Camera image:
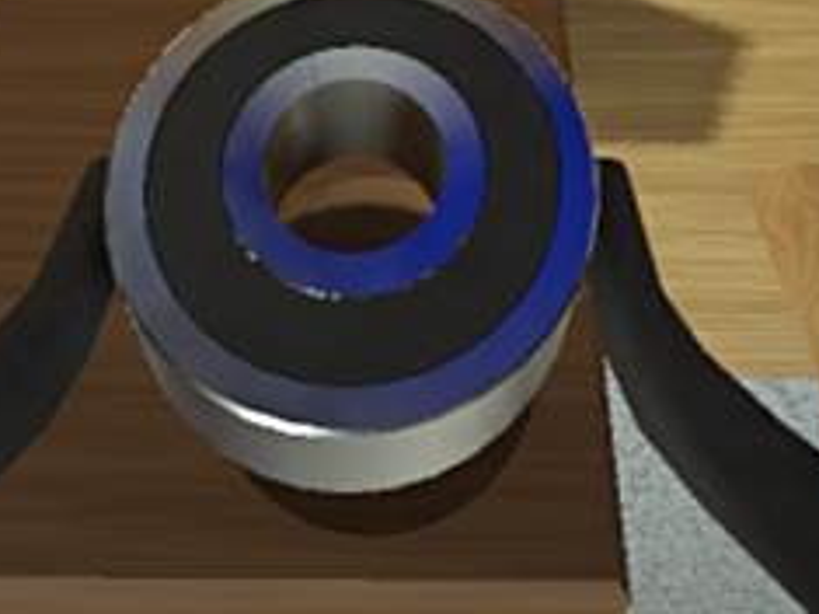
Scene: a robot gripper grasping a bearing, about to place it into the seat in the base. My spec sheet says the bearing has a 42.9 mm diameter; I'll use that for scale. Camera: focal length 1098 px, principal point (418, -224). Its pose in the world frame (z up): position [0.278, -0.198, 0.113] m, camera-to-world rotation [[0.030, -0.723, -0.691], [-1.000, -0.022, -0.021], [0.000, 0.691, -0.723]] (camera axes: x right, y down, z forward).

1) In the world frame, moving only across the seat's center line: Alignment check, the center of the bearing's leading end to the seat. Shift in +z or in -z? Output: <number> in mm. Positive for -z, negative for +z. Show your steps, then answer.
Move right ≈ 2.1 mm, along [0.00, -1.00, -0.04]
Move away from the camera ≈ 6.6 mm, along [0.00, 0.04, -1.00]
z: 2.1 × -0.04 + 6.6 × -1.0 = -6.7 mm
=> 6.7
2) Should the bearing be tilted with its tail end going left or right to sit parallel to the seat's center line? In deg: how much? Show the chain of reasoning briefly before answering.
Leading end at (356, 236)
10 mm back along its center line: (355, 188)
If it were straight, that would be at (355, 188)
The difference has a component of 0.0 px right
At about 11.01 px/mm, that's 0.0 / 11.01 = 0.0 mm
Its tail end leans asin(0.0 / 10) = 0° that way
=> 0 degrees
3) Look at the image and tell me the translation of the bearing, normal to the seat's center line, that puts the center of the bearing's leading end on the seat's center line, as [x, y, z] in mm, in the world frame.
[0.0, -1.8, -6.7]
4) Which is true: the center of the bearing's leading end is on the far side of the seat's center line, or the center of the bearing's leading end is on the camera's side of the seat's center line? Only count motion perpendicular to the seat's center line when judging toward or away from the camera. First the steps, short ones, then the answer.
Leading end at (356, 236), seat at (375, 337)
Gap along the axis ≈ 45.6 mm
Pushed straight in, it lands at (359, 393)
Its miss has a component of 55.5 px towards the camera
Scale that way ≈ 8.41 px/mm
Offset = 55.5 / 8.41 = 6.6 mm
=> camera's side
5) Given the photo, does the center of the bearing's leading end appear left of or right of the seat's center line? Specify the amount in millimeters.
left, 2.1 mm
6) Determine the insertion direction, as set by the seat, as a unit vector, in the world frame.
[-1.00, 0.00, 0.00]
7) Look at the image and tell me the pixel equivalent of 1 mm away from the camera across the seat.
8.1
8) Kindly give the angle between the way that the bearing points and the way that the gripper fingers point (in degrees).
63 degrees
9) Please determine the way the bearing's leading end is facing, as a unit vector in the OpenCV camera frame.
[-0.03, 0.72, 0.69]
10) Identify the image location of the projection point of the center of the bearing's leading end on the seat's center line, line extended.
(376, 171)
